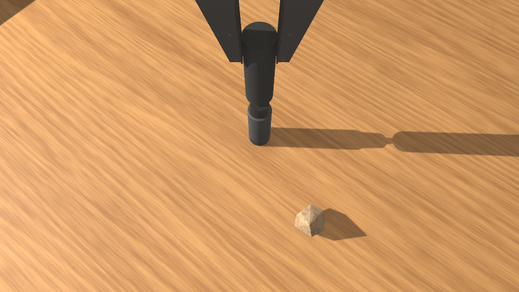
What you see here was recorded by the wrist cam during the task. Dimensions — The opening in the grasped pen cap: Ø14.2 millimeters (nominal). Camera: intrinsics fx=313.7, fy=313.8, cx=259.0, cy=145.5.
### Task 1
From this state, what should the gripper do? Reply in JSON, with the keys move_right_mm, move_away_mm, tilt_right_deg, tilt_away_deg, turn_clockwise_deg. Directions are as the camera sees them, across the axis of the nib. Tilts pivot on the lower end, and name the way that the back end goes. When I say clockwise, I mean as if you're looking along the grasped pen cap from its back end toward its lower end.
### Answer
{"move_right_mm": 0.2, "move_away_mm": 0.0, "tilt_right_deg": 0, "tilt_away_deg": 0, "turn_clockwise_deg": 0}
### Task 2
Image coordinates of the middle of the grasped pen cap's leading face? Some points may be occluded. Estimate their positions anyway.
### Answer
(259, 94)
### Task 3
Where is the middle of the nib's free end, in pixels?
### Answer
(259, 97)
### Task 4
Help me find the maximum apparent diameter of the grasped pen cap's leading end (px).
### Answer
27
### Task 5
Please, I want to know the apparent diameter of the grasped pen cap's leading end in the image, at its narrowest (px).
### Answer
23
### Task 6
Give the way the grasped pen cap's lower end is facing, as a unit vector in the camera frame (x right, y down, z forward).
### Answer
[0.00, 0.38, 0.92]
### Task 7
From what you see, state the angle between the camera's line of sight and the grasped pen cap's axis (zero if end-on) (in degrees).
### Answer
32
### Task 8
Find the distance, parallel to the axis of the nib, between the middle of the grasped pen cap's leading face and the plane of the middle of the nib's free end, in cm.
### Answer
0.39 cm
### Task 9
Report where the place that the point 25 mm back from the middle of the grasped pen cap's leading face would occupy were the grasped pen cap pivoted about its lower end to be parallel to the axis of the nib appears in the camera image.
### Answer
(259, 69)
